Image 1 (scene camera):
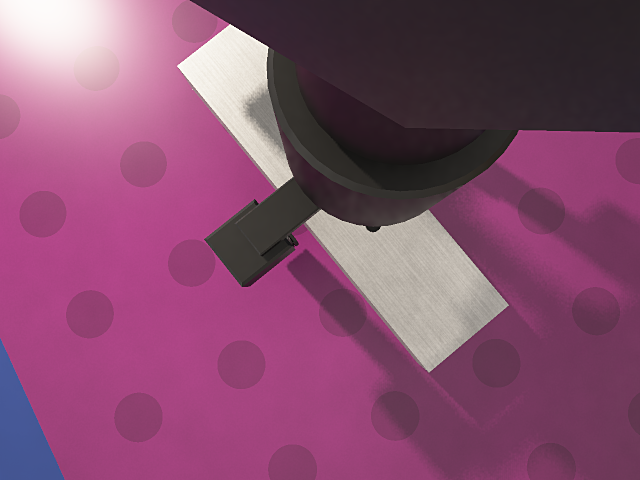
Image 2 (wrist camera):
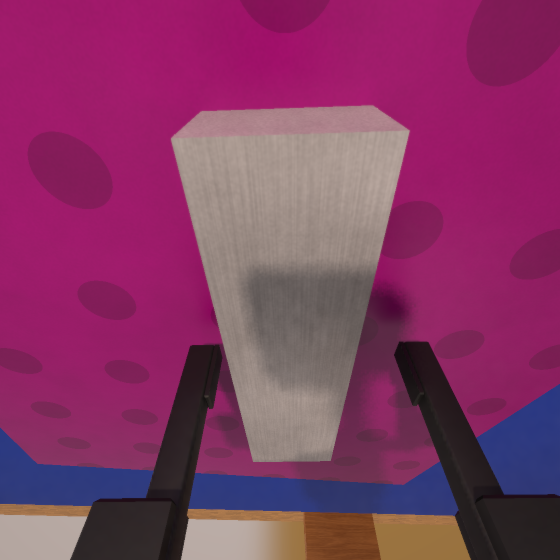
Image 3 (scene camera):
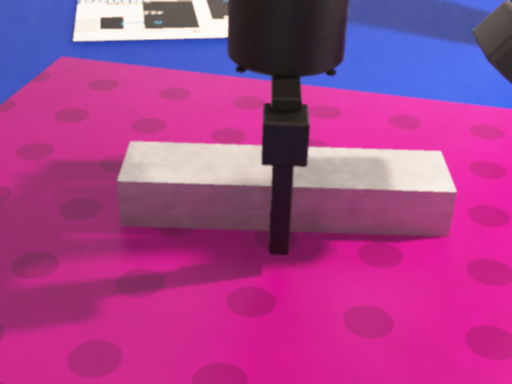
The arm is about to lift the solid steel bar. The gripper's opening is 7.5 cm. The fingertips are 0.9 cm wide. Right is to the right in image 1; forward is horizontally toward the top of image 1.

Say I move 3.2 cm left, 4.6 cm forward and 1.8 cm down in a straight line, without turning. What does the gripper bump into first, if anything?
The table
